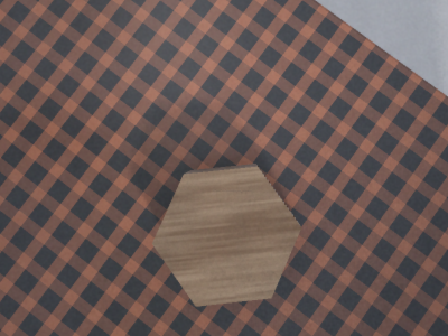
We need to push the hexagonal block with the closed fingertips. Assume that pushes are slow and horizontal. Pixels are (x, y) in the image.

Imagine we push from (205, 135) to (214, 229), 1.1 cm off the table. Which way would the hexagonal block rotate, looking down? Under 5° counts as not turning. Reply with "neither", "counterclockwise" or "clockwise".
counterclockwise
